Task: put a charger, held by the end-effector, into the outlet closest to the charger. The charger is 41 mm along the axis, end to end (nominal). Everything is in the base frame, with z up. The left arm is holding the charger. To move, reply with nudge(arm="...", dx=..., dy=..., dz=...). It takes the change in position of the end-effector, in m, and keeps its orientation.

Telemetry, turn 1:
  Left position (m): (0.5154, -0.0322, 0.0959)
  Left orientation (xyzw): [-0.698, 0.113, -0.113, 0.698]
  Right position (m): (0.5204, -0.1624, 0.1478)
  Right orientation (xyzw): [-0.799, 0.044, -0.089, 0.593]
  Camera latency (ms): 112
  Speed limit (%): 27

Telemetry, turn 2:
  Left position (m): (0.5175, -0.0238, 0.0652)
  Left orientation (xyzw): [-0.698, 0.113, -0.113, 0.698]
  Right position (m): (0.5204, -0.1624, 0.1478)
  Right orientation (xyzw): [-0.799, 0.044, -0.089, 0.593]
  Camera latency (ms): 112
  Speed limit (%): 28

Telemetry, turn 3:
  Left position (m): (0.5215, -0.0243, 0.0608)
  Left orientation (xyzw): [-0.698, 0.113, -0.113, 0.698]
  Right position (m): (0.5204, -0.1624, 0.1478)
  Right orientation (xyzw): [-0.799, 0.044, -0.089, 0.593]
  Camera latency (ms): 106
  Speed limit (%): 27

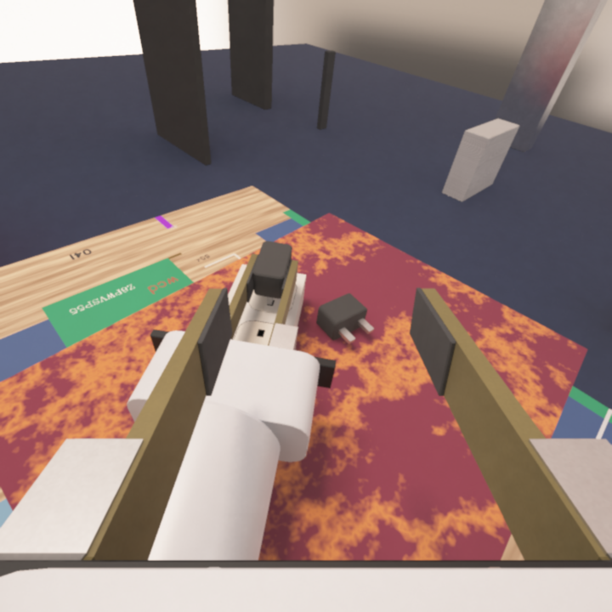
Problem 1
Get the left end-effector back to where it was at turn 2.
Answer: nudge(arm="left", dx=-0.0040, dy=0.0005, dz=0.0044)
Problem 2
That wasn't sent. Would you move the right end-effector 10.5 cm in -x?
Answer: nudge(arm="right", dx=-0.1050, dy=0.0000, dz=0.0000)
